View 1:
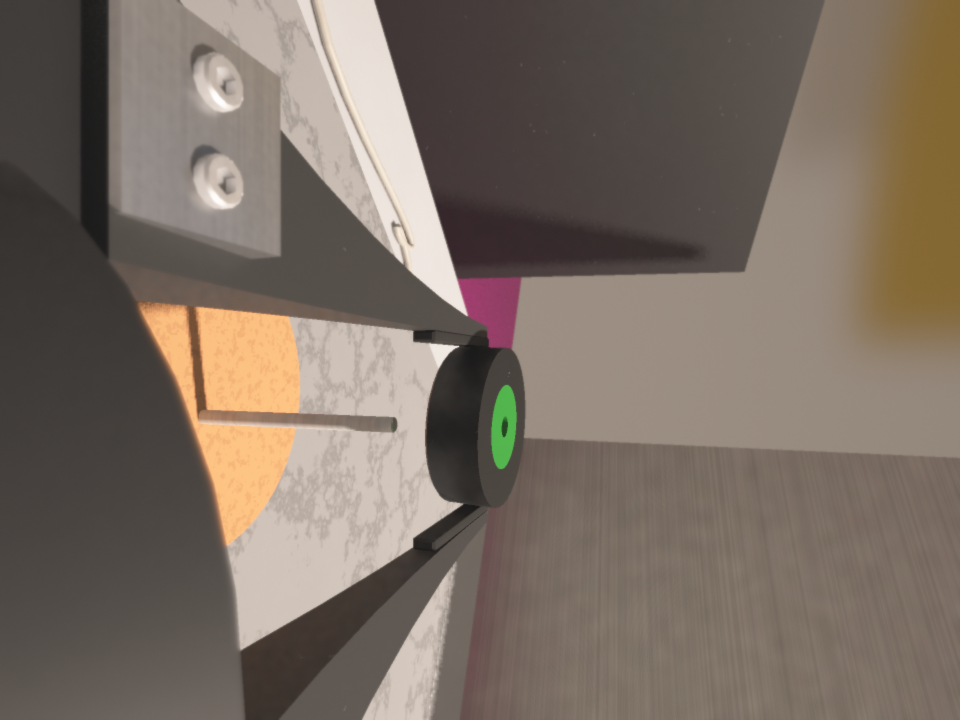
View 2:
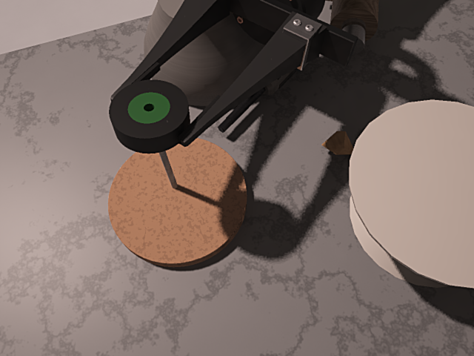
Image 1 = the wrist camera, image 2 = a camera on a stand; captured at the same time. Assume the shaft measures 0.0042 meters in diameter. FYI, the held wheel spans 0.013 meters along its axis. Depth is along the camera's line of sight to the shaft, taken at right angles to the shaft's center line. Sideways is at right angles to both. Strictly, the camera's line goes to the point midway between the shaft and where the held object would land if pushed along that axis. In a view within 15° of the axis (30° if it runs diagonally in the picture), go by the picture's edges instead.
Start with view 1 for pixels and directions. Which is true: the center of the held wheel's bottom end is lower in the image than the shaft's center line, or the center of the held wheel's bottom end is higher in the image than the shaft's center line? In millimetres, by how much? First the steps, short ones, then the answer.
Leading end at [456, 422], shaft at [395, 424]
Gap along the axis ≈ 17.0 mm
Pushed straight on, it lands at [395, 420]
Its miss has a component of 4.5 px toward the top of the picture
Scale that way ≈ 3.77 px/mm
Offset = 4.5 / 3.77 = 1.2 mm
Answer: Higher, 1.2 mm
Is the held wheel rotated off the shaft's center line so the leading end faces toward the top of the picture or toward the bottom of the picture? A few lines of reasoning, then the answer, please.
Leading end at [456, 422]
10 mm back along its center line: [493, 425]
If it were straight, that would be at [494, 424]
The difference has a component of 1.5 px toward the bottom of the picture
At about 3.95 px/mm, that's 1.5 / 3.95 = 0.4 mm
Its tail end leans asin(0.4 / 10) = 2° that way, so its leading end points toward the top of the picture
Answer: Up
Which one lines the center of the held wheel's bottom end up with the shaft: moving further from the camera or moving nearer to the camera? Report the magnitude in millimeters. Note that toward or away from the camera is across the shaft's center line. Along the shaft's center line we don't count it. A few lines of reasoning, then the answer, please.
View 1: leading end at [456, 422], shaft at [395, 424]
View 2: leading end at [152, 124], shaft at [157, 140]
Let g be the gap along the axis, d the offset away from view 1's camera, and s the offset downward in view 1
s ≈ -1.2 mm
In view 1 it looks 15.9 mm out along the axis: 0.93 g + 0.37 d = 15.9
In view 2 it looks 0.5 mm across the axis (right is positive): -0.89 d - 0.46 s = 0.5
Solving: g = 17.1 mm, d = 0.1 mm
Answer: Nearer, 0.1 mm
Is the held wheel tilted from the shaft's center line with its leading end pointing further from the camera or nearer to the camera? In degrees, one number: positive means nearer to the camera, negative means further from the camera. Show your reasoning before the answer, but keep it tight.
Leading end at [456, 422]
10 mm back along its center line: [493, 425]
If it were straight, that would be at [494, 424]
The difference has a component of 0.9 px nearer to the camera
At about 0.77 px/mm, that's 0.9 / 0.77 = 1.2 mm
Its tail end leans asin(1.2 / 10) = 7° that way, so its leading end points further from the camera
Answer: -7
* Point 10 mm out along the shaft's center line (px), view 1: [430, 426]
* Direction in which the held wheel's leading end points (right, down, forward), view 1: [-0.94, -0.04, 0.35]
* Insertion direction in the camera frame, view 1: [-0.97, -0.01, 0.24]
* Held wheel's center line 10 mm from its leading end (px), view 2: [149, 111]
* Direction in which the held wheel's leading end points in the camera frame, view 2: [-0.02, 0.55, 0.84]
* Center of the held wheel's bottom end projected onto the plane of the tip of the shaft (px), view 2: [159, 141]
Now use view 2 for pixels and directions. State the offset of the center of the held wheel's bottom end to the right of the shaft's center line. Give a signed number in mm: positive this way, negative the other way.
0.5
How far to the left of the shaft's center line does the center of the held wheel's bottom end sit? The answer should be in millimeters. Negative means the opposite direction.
-0.5
